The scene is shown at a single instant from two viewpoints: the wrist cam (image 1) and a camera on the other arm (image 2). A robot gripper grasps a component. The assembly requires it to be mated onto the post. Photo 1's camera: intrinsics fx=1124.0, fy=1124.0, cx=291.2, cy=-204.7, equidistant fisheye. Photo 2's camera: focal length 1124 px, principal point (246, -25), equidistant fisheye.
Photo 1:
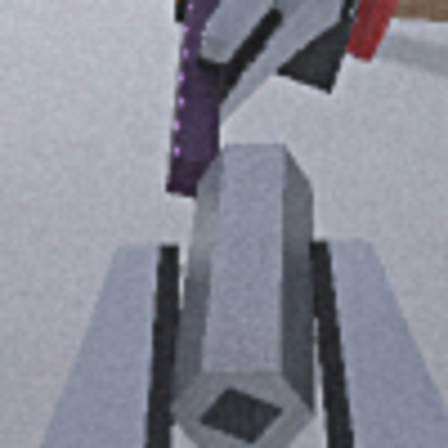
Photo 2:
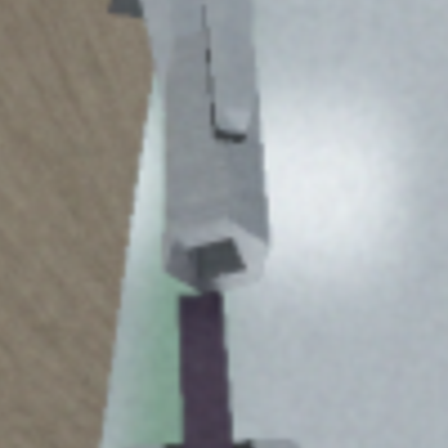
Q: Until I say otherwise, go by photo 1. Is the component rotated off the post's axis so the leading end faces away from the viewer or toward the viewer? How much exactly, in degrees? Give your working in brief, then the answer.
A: If it were straight, the component would be seen about 37° from end-on
It's seen about 35° from end-on
Its tail end leans 37 - 35 = 2° toward the viewer, so its leading end points away from the viewer
Answer: away, 2 degrees
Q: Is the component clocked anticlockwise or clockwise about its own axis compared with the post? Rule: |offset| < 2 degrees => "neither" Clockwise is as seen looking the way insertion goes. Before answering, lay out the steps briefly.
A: Across its leading end, its midline runs from (212, 161) to (297, 203)
Matched to the post, that would run from (207, 172) to (303, 193)
So it's rolled about 17° clockwise
Answer: clockwise
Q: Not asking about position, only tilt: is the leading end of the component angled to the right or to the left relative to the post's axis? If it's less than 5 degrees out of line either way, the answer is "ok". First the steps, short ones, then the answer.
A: Leading end at (255, 183)
30 mm back along its center line: (246, 328)
If it were straight, that would be at (258, 335)
The difference has a component of 12.3 px to the left
At about 8.81 px/mm, that's 12.3 / 8.81 = 1.4 mm
Its tail end leans asin(1.4 / 30) = 3° that way, so its leading end points to the right
Answer: ok
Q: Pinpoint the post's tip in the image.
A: (191, 179)
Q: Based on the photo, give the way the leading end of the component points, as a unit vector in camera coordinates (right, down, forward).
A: [0.01, -0.26, 0.97]
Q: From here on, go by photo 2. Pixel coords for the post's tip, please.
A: (201, 307)
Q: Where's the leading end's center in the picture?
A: (216, 259)
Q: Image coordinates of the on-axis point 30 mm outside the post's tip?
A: (194, 157)
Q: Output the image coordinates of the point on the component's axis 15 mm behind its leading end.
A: (213, 184)
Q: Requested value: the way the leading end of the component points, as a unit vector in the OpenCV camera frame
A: [0.04, 0.53, -0.85]
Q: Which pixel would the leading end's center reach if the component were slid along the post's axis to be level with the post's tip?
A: (216, 267)
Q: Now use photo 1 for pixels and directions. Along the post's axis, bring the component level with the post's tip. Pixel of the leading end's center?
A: (255, 177)
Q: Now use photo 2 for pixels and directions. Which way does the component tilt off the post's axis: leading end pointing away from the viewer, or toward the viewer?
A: toward
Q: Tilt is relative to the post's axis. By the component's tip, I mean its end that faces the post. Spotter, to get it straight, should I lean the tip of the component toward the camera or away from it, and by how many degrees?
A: Away from the camera, 3°
